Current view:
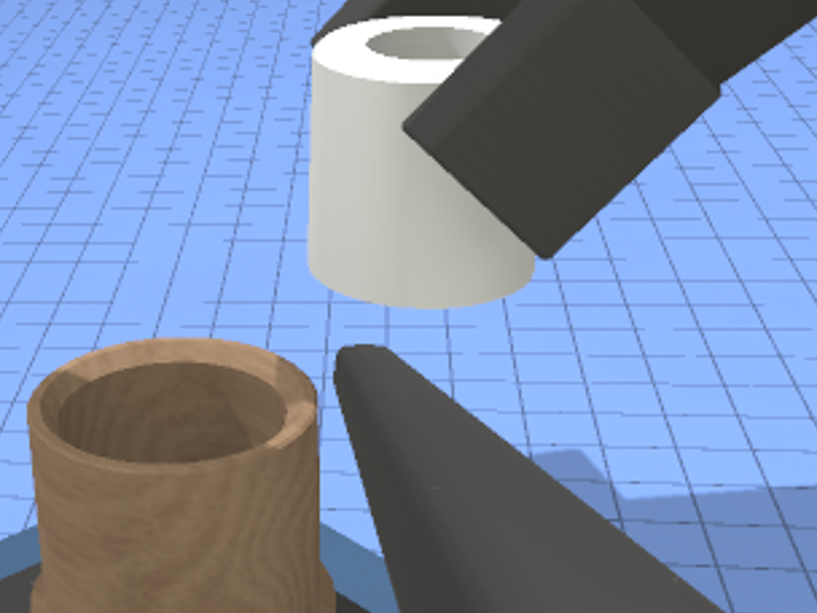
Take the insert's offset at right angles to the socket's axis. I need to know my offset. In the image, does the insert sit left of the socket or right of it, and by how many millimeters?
Right of it, 29 mm
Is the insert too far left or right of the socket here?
right
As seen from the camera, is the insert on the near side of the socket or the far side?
far
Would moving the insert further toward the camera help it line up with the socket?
Yes
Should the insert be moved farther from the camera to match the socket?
No
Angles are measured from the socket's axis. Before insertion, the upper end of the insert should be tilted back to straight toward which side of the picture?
Left
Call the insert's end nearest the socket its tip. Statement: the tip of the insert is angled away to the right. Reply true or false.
false
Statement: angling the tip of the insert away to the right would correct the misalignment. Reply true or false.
true
